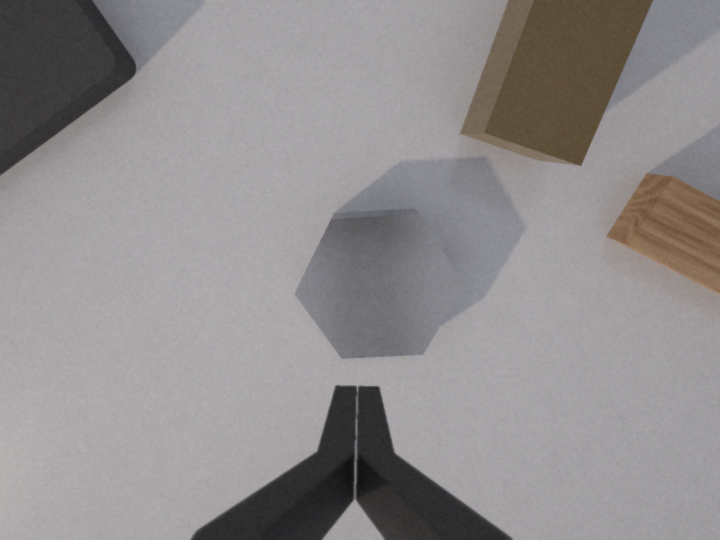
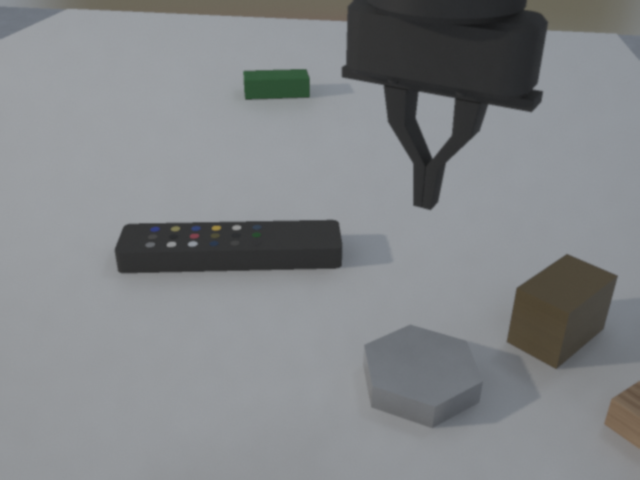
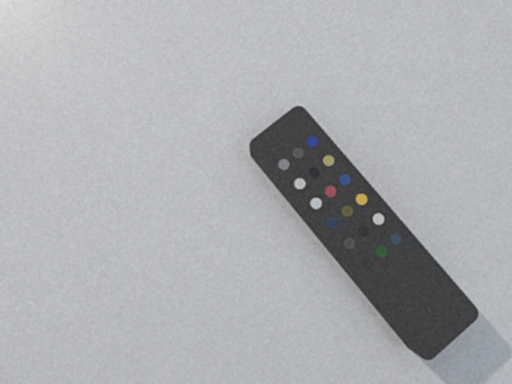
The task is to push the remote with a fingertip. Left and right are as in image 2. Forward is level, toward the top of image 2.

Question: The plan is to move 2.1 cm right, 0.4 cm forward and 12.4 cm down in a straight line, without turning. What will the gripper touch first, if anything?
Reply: The hexagonal solid steel block
